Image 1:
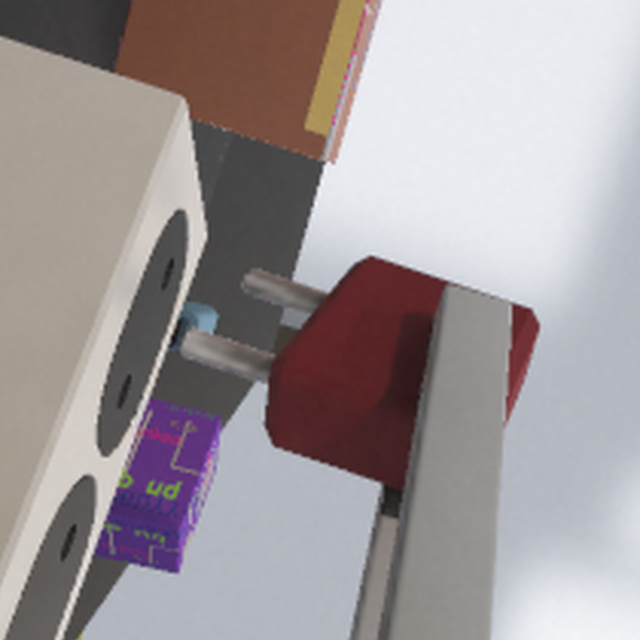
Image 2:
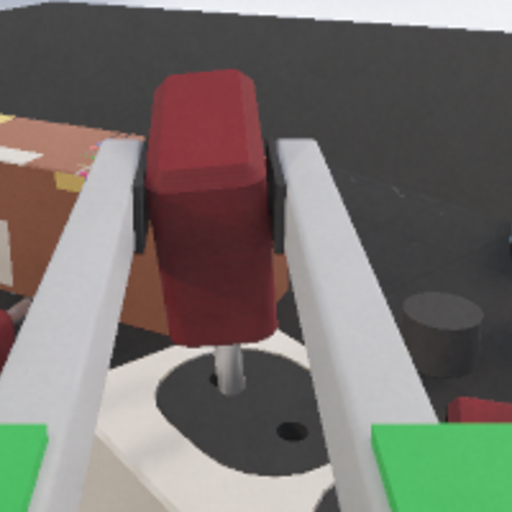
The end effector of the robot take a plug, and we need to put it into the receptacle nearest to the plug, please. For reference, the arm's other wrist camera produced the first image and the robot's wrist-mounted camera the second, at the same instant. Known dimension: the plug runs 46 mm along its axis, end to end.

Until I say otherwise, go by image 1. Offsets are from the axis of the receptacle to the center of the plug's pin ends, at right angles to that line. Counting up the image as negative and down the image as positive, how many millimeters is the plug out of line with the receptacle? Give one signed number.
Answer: -6 mm

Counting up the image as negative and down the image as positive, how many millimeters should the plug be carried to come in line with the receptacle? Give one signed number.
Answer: +6 mm

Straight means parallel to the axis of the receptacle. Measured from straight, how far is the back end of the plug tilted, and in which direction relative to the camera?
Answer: 13°, toward the camera

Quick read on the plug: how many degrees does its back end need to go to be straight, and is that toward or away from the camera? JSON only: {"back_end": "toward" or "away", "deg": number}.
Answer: {"back_end": "away", "deg": 13}

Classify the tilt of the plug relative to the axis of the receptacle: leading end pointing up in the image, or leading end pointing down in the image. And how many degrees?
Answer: 3° up

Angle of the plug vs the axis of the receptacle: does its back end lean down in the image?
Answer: Yes

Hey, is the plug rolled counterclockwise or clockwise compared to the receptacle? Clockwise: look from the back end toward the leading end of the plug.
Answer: Clockwise

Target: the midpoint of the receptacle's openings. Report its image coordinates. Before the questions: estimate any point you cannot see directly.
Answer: [146, 331]

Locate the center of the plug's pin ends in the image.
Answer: [218, 308]

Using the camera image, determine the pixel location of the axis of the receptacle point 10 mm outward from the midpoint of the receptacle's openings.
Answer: [214, 350]

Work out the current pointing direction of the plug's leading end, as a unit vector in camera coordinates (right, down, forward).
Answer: [-0.95, -0.32, 0.03]

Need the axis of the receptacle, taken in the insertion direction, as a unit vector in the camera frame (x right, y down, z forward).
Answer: [-0.94, -0.28, -0.20]

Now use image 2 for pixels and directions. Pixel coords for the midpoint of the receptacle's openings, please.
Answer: [256, 404]

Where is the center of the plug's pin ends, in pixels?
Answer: [229, 348]

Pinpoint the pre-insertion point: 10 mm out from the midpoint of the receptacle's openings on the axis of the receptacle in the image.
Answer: [257, 354]

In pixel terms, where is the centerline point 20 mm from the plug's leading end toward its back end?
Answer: [219, 257]

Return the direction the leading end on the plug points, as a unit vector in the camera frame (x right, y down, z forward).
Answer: [0.10, 0.85, 0.51]

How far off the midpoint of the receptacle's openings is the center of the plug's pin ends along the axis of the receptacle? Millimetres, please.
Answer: 9 mm

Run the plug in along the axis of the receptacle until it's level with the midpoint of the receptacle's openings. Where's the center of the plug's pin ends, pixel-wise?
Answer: [229, 390]

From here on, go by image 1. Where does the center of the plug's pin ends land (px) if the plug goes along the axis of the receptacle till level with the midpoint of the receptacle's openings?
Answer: [159, 292]

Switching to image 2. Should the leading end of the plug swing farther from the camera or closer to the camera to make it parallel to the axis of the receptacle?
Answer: Closer

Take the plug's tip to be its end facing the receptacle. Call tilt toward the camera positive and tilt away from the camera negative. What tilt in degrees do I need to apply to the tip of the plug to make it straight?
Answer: +12°

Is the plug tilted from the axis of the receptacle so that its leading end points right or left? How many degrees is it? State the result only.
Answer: 5° right

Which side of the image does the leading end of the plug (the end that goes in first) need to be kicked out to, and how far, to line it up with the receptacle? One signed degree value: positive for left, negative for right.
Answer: 5°
